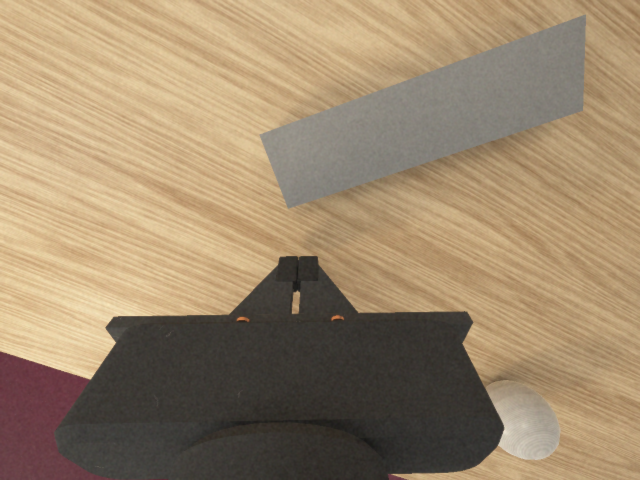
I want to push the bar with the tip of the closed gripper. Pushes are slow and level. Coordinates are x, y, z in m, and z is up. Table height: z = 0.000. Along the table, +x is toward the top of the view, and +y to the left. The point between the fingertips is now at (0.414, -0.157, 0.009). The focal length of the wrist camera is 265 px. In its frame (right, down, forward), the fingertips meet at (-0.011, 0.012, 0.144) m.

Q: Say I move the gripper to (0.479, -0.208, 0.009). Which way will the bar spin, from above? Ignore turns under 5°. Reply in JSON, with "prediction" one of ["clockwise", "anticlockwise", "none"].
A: {"prediction": "clockwise"}

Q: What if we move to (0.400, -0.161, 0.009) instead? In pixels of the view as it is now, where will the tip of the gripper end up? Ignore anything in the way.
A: (306, 284)
